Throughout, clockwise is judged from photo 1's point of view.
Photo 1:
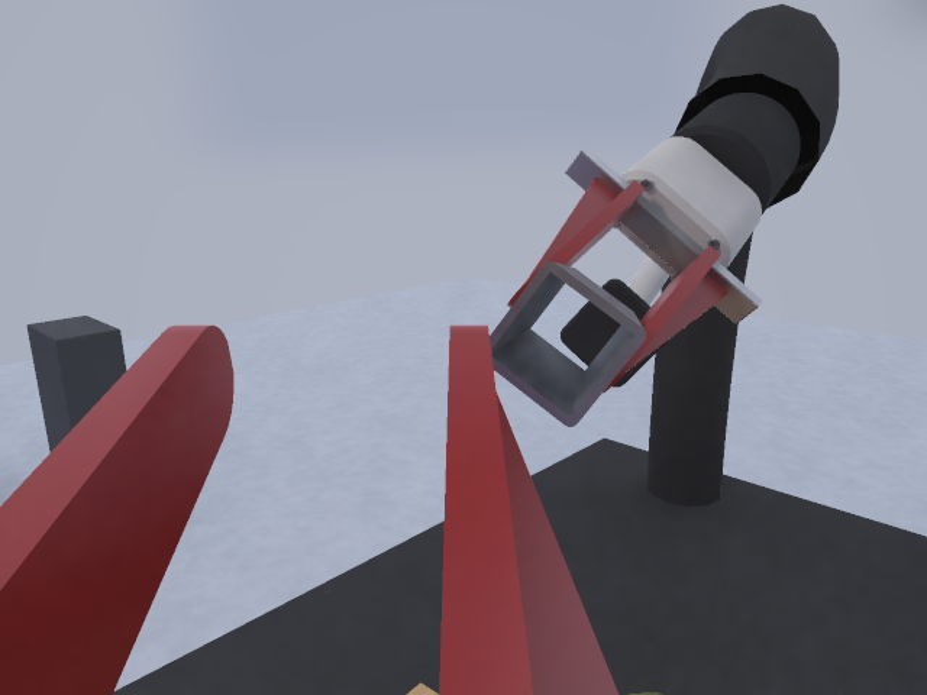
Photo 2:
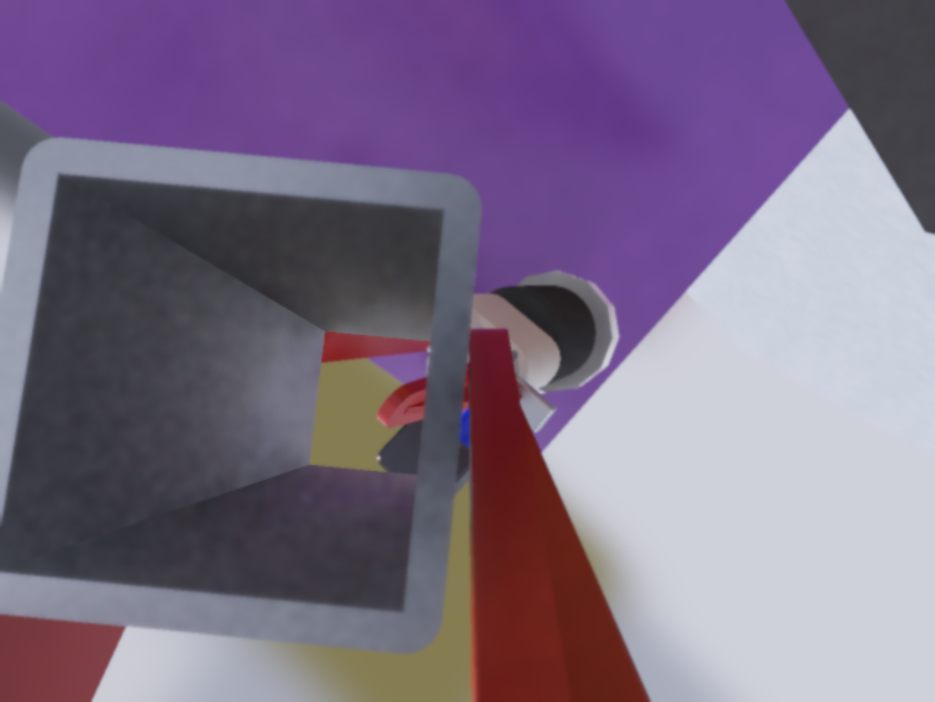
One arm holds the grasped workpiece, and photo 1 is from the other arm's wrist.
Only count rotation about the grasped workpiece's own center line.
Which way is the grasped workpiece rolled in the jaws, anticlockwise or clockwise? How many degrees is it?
5 deg anticlockwise

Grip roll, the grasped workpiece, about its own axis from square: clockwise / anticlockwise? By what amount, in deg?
5 deg anticlockwise
